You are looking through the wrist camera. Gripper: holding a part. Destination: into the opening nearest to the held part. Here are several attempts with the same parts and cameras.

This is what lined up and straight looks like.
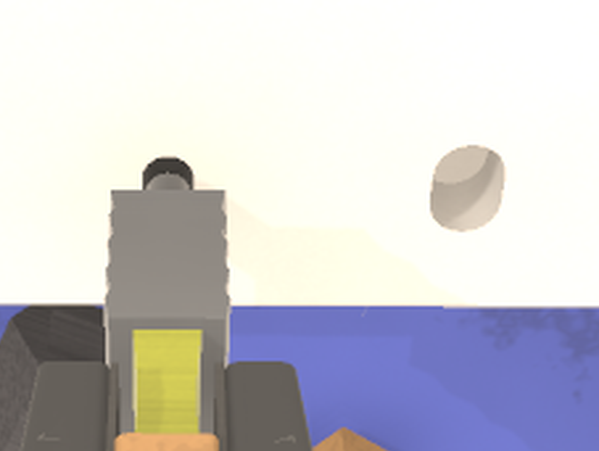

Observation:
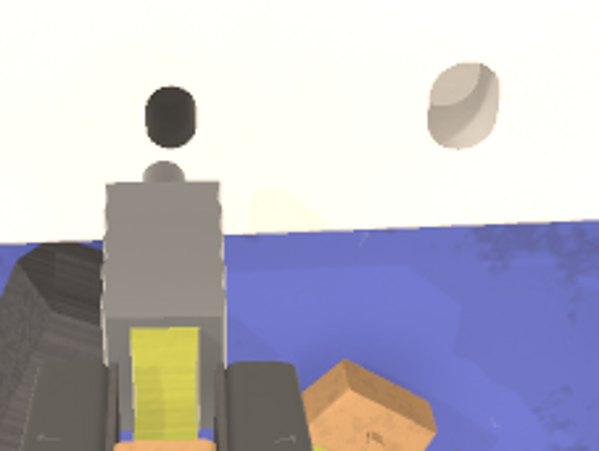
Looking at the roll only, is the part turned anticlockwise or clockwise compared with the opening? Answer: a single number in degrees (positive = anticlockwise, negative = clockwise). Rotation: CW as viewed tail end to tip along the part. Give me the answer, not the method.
0
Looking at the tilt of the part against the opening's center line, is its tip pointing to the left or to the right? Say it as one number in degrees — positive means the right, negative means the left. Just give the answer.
2
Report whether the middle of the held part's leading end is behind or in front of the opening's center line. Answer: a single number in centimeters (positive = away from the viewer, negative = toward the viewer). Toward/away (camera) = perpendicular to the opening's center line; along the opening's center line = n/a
0.3
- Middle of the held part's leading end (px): (164, 186)
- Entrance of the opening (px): (170, 117)
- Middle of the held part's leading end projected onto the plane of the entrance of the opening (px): (160, 140)
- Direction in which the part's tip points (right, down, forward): [-0.01, -0.66, 0.75]
